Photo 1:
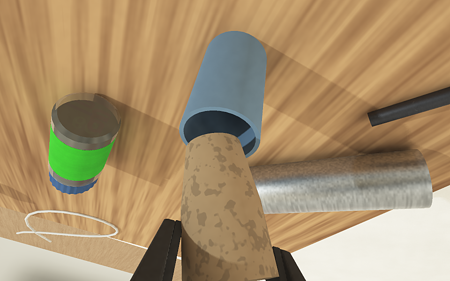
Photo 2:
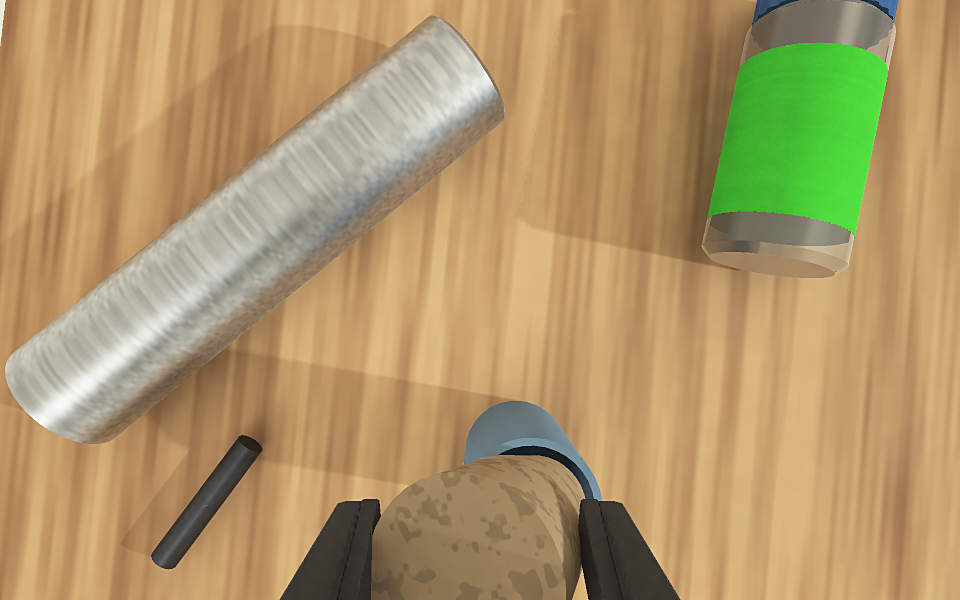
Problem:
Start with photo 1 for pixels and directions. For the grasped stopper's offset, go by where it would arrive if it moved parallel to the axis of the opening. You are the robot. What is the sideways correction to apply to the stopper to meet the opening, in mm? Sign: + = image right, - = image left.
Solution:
+1.1 mm

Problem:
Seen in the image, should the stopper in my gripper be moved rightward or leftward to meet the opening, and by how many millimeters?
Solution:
Rightward, 1.1 mm

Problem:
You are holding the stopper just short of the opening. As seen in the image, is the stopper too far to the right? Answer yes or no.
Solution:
No

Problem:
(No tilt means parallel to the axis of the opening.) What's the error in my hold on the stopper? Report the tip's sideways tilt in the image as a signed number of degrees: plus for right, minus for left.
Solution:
-18°

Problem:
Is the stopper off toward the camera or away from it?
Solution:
away

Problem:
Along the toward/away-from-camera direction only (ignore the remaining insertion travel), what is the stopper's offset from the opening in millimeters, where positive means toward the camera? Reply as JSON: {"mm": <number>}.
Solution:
{"mm": -1.6}

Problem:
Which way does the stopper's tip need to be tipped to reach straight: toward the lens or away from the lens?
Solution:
Away from the lens, by 9°.

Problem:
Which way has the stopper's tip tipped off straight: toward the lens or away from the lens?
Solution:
Toward the lens, by 9°.
